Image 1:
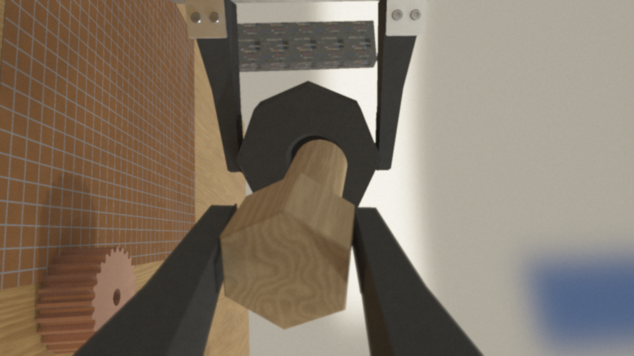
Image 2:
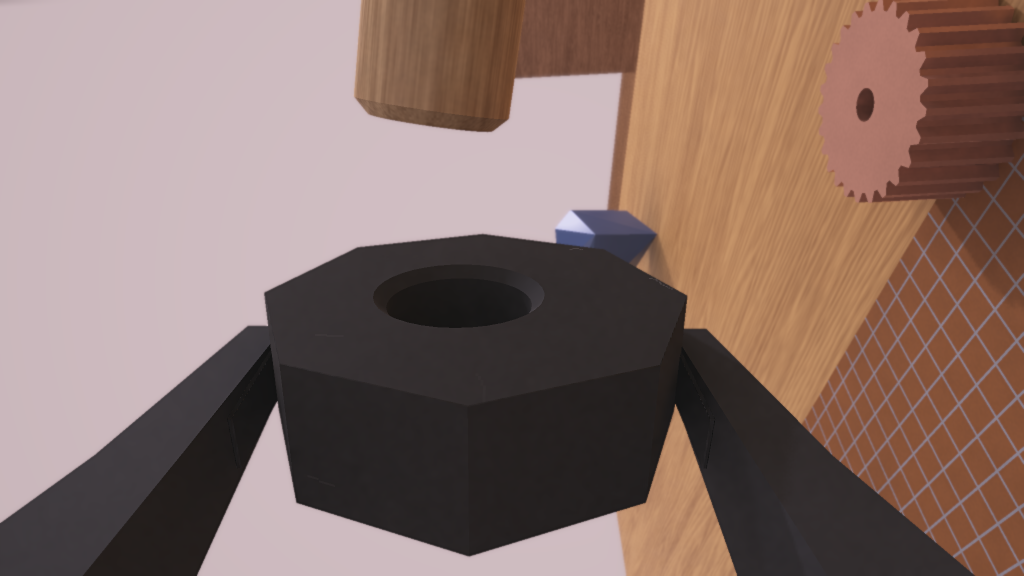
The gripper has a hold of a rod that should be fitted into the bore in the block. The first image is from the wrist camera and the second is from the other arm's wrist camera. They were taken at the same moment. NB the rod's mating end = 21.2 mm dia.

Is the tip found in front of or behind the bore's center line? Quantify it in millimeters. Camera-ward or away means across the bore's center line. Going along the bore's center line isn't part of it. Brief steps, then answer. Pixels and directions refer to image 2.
Image 2: tip at (431, 122), bore at (459, 292)
Image 1: tip at (321, 162), bore at (314, 160)
Let g be the gap along the axis, d the offset away from image 2's camera, and s the offset to the right in image 2
s ≈ -3.8 mm
In image 2 it looks 23.6 mm out along the axis: 0.93 g + 0.37 d + 0.01 s = 23.6
In image 1 it looks 0.7 mm out along the axis: 0.3 g + 0.94 d + 0.13 s = 0.7
Solving: g = 28.5 mm, d = -7.8 mm
Answer: 7.8 mm in front
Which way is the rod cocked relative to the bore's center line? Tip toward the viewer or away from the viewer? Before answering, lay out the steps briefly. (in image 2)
If it were straight, the rod would be seen about 83° from end-on
It's seen about 86° from end-on
Its rear end leans 86 - 83 = 3° away from the viewer, so its tip points toward the viewer
Answer: Toward
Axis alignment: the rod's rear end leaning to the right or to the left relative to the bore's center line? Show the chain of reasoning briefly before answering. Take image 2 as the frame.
Tip at (431, 122)
10 mm back along its center line: (439, 46)
If it were straight, that would be at (428, 45)
The difference has a component of 10.3 px to the right
At about 7.53 px/mm, that's 10.3 / 7.53 = 1.4 mm
Its rear end leans asin(1.4 / 10) = 8° that way, so its tip points to the left
Answer: Right
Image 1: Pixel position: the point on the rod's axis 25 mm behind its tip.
(312, 189)
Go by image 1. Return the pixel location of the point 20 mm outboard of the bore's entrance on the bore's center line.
(314, 174)
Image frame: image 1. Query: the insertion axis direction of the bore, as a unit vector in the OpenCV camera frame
[0.00, -0.33, 0.94]
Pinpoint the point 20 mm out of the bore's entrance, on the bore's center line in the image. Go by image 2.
(458, 172)
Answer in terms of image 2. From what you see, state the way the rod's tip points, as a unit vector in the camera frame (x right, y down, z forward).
[-0.15, 0.95, 0.27]
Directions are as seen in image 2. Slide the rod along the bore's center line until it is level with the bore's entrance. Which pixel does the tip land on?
(436, 311)
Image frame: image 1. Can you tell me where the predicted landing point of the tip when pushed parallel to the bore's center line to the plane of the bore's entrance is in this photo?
(321, 144)
